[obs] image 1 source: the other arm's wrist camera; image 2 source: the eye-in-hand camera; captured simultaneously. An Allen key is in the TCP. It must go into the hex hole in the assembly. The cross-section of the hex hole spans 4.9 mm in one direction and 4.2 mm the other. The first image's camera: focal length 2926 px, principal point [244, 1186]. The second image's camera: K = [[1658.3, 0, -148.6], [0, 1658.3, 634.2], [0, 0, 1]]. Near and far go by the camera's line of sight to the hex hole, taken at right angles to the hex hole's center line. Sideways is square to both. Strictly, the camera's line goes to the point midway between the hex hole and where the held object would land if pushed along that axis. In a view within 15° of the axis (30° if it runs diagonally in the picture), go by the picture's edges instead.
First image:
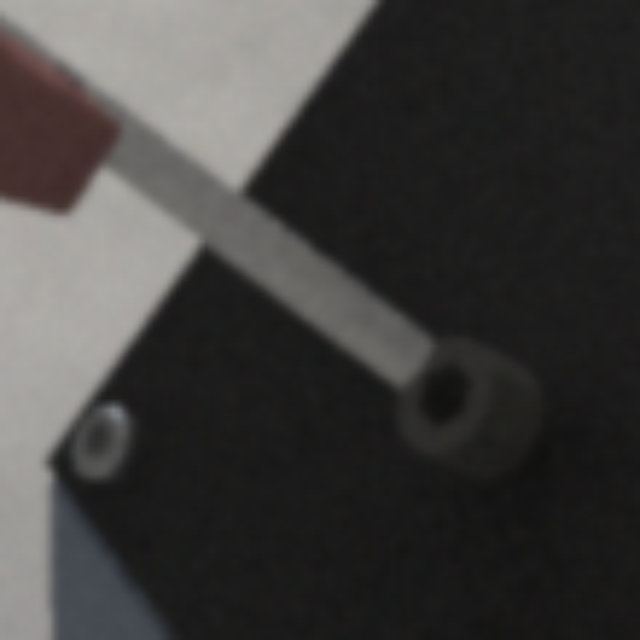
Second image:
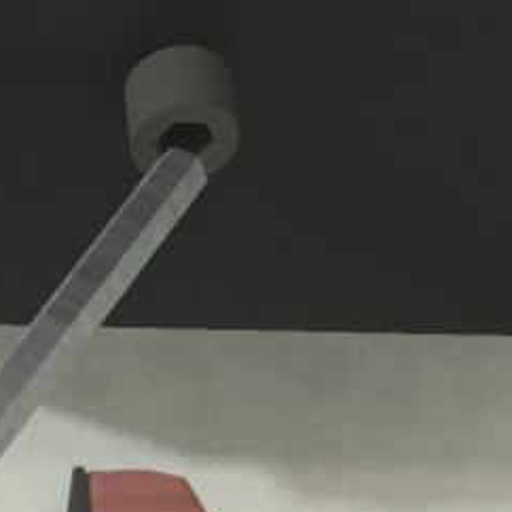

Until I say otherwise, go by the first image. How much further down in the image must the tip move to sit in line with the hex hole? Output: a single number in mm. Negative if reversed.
+1

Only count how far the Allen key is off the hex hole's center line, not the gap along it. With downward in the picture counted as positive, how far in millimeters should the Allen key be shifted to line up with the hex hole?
+1 mm

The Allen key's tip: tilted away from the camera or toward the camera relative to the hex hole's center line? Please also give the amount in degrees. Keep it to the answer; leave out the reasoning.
toward, 32°

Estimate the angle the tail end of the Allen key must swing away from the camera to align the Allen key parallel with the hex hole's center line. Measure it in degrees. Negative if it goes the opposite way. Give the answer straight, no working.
-32

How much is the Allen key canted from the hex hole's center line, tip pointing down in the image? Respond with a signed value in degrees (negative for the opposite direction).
+8
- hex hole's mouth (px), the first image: [444, 395]
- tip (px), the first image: [418, 365]
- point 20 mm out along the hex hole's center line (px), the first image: [261, 298]
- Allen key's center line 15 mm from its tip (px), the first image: [245, 235]
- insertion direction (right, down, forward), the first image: [0.64, 0.11, 0.76]
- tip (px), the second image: [184, 168]
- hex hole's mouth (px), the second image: [184, 143]
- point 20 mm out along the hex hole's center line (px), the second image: [212, 348]
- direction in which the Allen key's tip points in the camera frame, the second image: [0.55, -0.72, 0.42]
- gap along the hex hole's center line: 3 mm
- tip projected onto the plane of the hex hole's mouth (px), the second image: [179, 135]
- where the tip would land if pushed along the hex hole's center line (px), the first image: [447, 381]
